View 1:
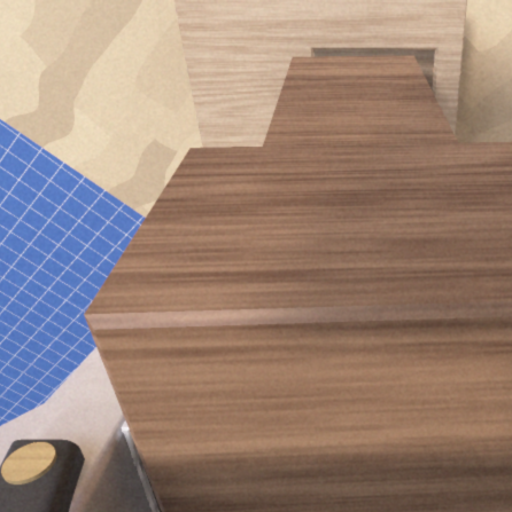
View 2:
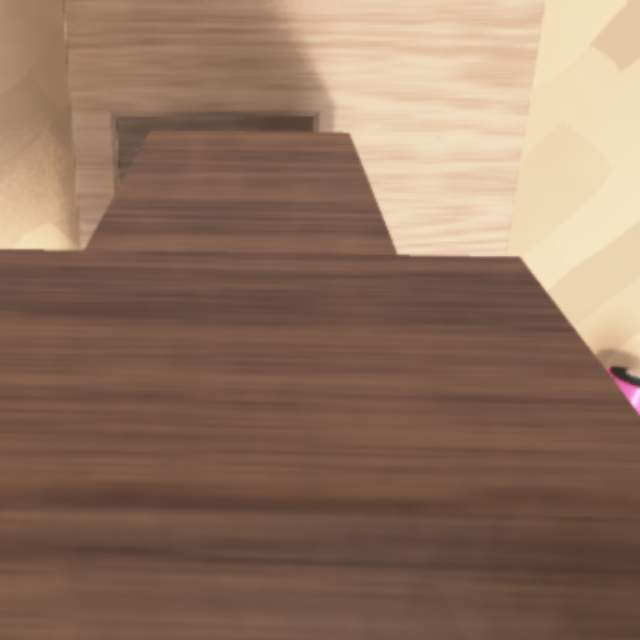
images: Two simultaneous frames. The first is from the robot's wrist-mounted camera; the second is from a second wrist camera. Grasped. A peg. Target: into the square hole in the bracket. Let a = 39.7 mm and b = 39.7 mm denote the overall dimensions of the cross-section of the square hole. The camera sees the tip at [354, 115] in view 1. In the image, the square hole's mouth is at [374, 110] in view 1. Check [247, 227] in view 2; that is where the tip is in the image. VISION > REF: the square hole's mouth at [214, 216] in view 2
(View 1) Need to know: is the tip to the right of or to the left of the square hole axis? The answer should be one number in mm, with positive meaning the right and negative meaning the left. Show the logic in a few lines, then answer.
Tip at [354, 115], square hole at [374, 110]
Gap along the axis ≈ 6.5 mm
Pushed straight in, it lands at [355, 109]
Its miss has a component of 19.4 px to the left
Scale that way ≈ 2.87 px/mm
Offset = 19.4 / 2.87 = 6.8 mm
Answer: -6.8

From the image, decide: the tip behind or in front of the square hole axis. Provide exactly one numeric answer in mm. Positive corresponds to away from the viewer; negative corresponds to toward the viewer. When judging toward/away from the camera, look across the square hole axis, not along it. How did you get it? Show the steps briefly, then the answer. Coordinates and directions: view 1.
View 1: tip at [354, 115], square hole at [374, 110]
View 2: tip at [247, 227], square hole at [214, 216]
Let g be the gap along the axis, d the offset away from view 1's camera, and s the offset to the right in view 1
s ≈ -6.8 mm
In view 1 it looks 1.4 mm out along the axis: 0.31 g + 0.95 d + 0.05 s = 1.4
In view 2 it looks 2.3 mm out along the axis: 0.25 g - 0.97 d - 0.05 s = 2.3
Solving: g = 6.6 mm, d = -0.3 mm
Answer: -0.3

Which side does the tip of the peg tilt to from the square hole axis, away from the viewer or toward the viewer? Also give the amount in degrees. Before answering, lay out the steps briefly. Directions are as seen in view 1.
Tip at [354, 115]
50 mm back along its center line: [358, 175]
If it were straight, that would be at [349, 179]
The difference has a component of 3.9 px toward the viewer
At about 3.52 px/mm, that's 3.9 / 3.52 = 1.1 mm
Its rear end leans asin(1.1 / 50) = 1° that way, so its tip points away from the viewer
Answer: away, 1°
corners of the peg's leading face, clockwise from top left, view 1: [296, 59], [409, 58], [405, 164], [305, 166]
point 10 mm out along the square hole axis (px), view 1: [374, 120]
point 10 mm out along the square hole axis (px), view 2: [214, 229]
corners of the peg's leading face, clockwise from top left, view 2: [157, 135], [342, 137], [330, 312], [162, 309]
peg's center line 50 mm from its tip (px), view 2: [242, 320]
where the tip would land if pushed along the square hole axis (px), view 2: [246, 219]
